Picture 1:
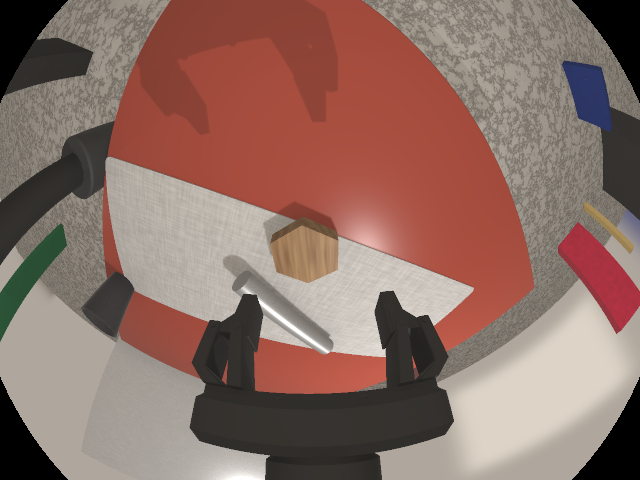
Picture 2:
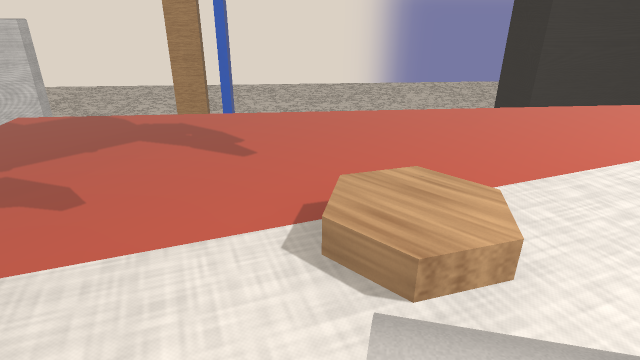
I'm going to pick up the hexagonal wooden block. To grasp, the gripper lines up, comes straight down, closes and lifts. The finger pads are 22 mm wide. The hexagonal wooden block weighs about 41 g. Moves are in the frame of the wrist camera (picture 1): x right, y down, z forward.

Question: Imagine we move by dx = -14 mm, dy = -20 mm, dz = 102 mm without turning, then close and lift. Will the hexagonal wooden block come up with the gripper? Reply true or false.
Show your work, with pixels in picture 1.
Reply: Open fingertips: [272, 260] and [341, 259]
Their height above the table: 10 mm
Way in: clear.
The fingers overlap it by 7 mm from their tips.
Width at the pads: 69 mm
Once gripped, the pads press on it head-on.
Weight: about 41 g
Center of mass: [305, 252], 10 mm horizontally from the middle of where it's gripped
The pads can hold that.
Answer: true
